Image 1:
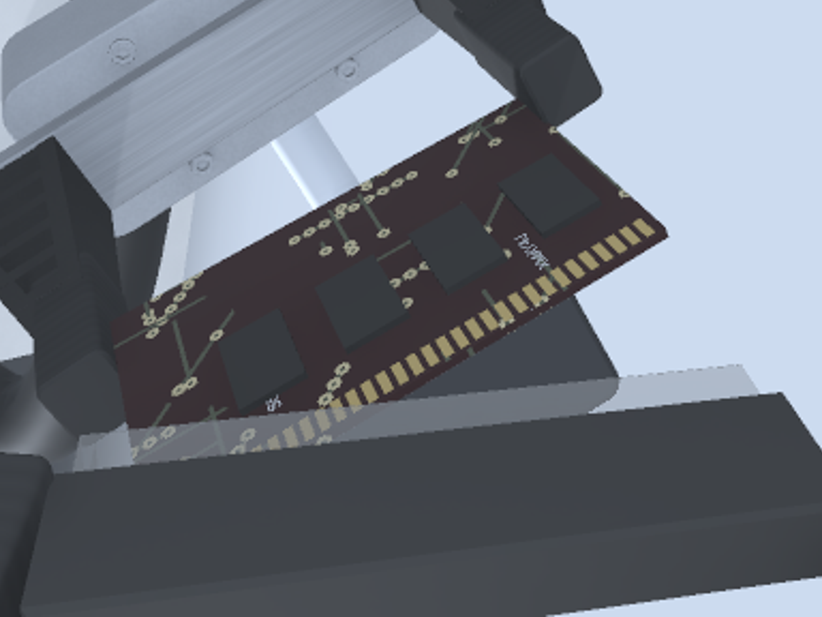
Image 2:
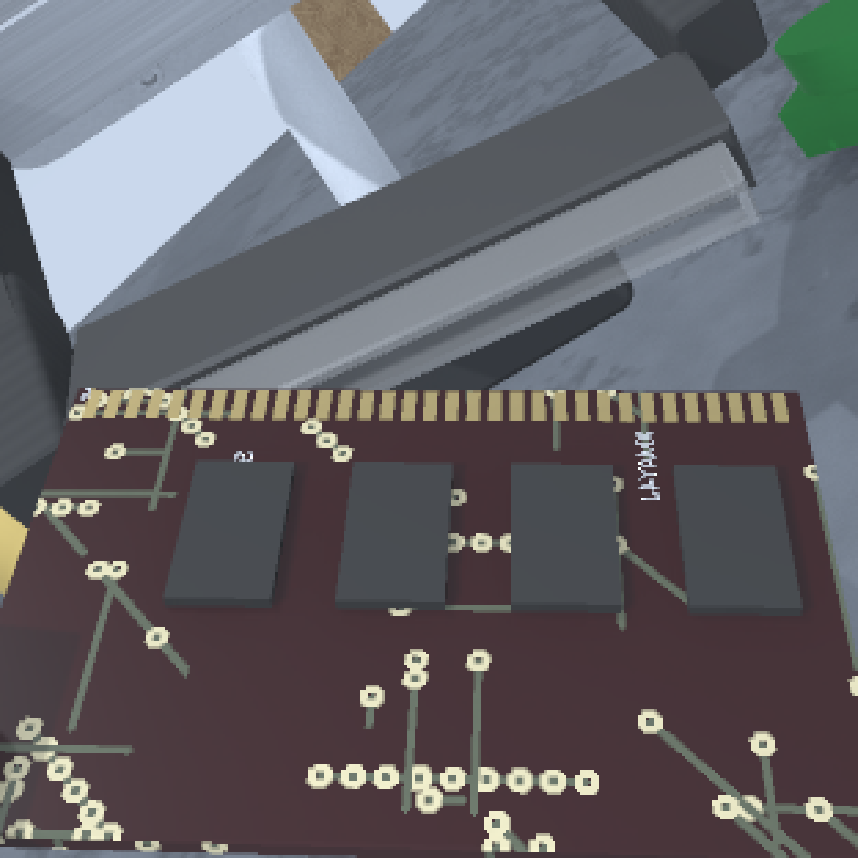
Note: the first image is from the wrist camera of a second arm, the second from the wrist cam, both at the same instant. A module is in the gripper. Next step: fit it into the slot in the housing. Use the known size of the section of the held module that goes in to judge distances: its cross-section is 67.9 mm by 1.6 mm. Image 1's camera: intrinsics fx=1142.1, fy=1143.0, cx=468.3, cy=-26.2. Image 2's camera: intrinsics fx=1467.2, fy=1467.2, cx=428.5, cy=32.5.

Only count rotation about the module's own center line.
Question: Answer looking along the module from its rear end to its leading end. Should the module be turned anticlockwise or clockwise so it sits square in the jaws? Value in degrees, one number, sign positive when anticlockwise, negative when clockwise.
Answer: -6
